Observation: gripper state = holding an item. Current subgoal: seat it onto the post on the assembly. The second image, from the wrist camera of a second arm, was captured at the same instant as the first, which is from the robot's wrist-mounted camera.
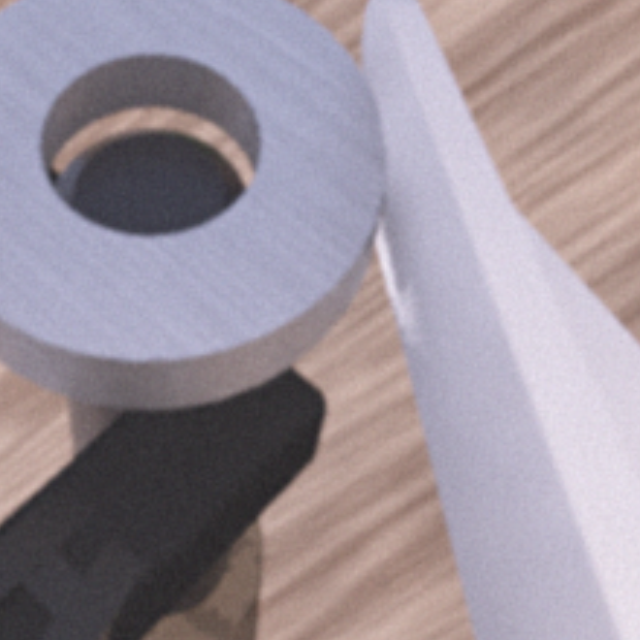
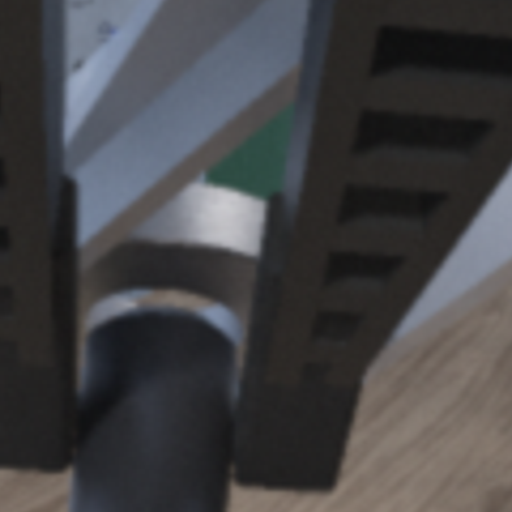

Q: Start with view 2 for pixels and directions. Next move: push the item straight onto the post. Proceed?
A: Yes. It's lined up and straight, so push it straight on.
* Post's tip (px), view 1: (149, 195)
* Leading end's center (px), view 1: (151, 194)
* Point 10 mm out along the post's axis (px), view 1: (147, 111)
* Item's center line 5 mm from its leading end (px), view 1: (151, 153)
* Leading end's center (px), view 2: (164, 329)
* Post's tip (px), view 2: (162, 332)
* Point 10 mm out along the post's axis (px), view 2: (168, 245)
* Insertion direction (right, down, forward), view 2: [-0.07, 0.88, -0.47]
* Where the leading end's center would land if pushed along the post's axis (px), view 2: (164, 332)
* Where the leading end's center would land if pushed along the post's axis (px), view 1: (151, 196)
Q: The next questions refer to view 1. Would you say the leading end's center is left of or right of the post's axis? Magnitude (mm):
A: 0 mm
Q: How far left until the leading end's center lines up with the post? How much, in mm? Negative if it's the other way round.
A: 0
